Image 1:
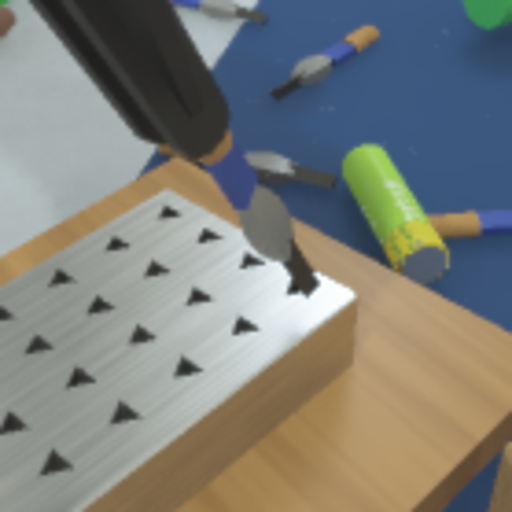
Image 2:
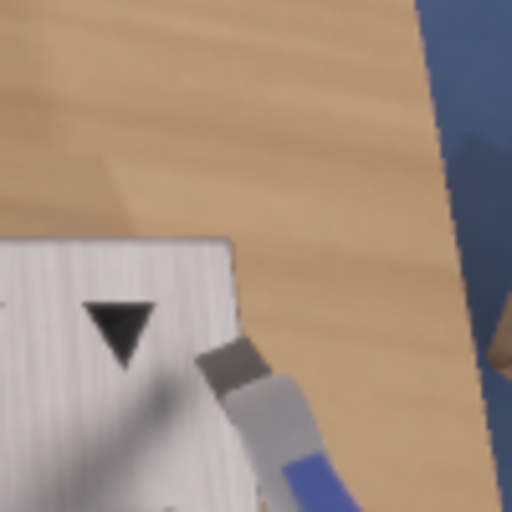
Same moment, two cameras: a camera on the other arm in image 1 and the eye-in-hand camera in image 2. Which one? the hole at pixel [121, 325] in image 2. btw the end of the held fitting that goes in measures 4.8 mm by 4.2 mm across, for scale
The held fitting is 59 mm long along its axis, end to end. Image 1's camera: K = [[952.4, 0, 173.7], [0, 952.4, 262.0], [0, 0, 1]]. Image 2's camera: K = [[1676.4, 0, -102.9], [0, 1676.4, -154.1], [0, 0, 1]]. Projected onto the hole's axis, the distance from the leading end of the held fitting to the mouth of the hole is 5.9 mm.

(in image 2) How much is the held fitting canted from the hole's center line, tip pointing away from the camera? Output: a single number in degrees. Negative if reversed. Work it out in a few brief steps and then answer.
Tip at (225, 361)
20 mm back along its center line: (282, 449)
If it were straight, that would be at (328, 325)
The difference has a component of 79.8 px closer to the camera
At about 13.09 px/mm, that's 79.8 / 13.09 = 6.1 mm
Its back end leans asin(6.1 / 20) = 18° that way, so its tip points farther from the camera
Final answer: +18

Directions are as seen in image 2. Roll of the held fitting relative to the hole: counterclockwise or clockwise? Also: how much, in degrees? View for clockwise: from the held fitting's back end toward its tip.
counterclockwise, 23°

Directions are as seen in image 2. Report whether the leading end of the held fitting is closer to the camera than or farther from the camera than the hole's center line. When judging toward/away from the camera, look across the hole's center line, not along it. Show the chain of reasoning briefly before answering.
Image 2: tip at (225, 361), hole at (121, 325)
Image 1: tip at (309, 289), hole at (296, 288)
Let g be the gap along the axis, d the offset away from image 2's camera, and s the offset downward in image 2
s ≈ 5.7 mm
In image 2 it looks 6.5 mm out along the axis: 0.34 g + 0.94 d - 0.05 s = 6.5
In image 1 it looks -0.2 mm out along the axis: 0.76 g - 0.23 d - 0.61 s = -0.2
Solving: g = 5.9 mm, d = 5.1 mm
Final answer: farther

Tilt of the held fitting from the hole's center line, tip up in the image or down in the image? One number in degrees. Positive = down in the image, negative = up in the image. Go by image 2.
-19
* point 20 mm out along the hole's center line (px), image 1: (298, 213)
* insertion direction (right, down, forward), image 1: [0.06, 0.77, 0.63]
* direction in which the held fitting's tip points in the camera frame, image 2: [0.00, 0.00, 1.00]
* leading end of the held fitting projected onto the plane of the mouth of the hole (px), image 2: (200, 370)
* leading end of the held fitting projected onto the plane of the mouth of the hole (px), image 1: (309, 310)
